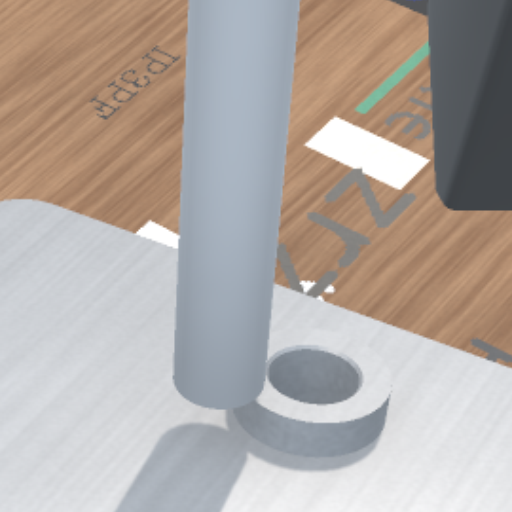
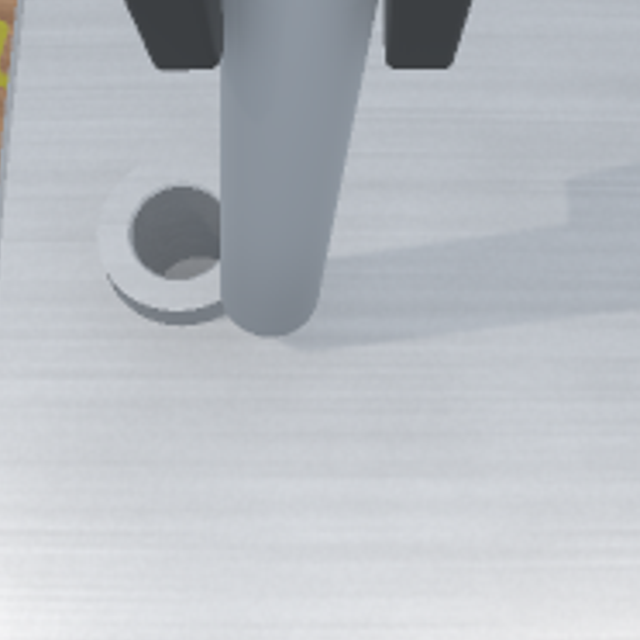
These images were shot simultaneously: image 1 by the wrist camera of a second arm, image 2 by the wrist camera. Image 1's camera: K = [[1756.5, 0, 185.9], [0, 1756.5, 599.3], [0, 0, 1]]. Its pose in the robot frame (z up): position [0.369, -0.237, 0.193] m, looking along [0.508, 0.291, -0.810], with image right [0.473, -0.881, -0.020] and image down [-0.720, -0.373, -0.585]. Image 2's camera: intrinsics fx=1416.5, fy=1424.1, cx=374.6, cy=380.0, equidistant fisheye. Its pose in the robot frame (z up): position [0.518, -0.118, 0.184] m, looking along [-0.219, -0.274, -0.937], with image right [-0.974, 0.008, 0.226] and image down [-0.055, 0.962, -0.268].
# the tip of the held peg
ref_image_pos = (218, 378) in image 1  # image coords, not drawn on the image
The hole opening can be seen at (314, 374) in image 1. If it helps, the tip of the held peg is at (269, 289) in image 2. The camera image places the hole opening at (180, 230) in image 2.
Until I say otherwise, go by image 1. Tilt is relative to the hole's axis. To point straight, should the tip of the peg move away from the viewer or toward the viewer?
toward

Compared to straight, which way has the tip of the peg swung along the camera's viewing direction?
Away from the camera

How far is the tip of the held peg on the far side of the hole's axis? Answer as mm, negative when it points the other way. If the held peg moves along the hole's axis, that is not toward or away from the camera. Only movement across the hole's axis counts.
-6.8

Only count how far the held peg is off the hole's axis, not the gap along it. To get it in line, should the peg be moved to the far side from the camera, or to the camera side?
To the far side from the camera, 6.8 mm.

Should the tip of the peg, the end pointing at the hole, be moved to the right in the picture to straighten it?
No

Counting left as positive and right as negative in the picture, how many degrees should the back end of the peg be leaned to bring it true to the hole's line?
-2°

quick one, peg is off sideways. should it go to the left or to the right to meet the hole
to the right

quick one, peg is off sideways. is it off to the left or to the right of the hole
to the left
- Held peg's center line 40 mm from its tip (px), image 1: (239, 77)
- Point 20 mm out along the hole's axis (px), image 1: (336, 232)
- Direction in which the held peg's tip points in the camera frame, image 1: [-0.04, 0.67, 0.74]
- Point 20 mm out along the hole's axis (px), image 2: (160, 156)
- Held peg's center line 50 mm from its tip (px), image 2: (291, 73)
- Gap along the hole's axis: 2.5 mm
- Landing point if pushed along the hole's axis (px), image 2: (270, 297)
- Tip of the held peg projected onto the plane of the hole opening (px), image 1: (217, 395)
